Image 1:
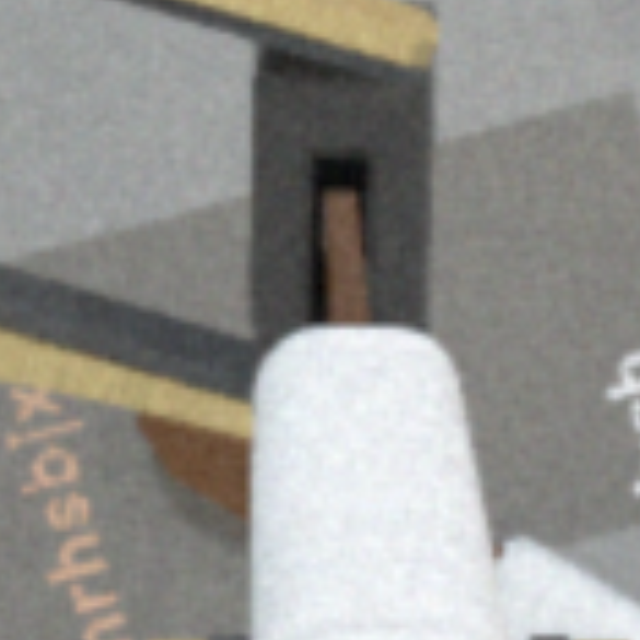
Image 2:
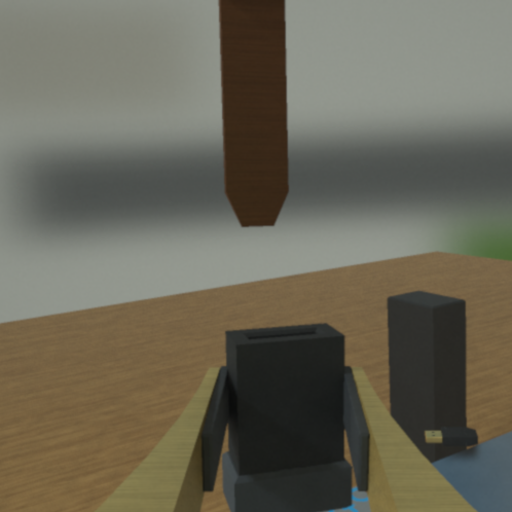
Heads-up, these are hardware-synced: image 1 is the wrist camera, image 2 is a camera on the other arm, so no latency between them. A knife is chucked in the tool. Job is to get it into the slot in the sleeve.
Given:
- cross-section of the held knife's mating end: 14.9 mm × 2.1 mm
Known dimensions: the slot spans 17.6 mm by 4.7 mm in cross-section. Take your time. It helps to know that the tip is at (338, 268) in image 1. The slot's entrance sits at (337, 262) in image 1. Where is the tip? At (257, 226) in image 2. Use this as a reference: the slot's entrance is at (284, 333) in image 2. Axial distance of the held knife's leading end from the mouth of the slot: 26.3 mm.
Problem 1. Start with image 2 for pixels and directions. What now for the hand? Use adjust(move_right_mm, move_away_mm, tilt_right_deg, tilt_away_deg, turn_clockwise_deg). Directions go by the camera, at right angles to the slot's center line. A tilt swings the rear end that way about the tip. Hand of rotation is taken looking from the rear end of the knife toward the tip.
adjust(5.9, 1.2, 0, -2, 1)

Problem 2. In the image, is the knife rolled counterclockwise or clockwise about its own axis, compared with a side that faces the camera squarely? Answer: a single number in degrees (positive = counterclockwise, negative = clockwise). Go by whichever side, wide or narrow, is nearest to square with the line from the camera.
14
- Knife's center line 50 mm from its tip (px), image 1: (355, 470)
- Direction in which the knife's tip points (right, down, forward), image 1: [-0.05, -0.22, 0.97]
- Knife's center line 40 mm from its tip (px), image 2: (253, 50)
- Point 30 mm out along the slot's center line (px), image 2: (282, 210)
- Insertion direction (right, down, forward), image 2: [0.01, 0.99, 0.16]
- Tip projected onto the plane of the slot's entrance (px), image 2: (259, 334)
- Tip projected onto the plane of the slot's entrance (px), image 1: (342, 191)
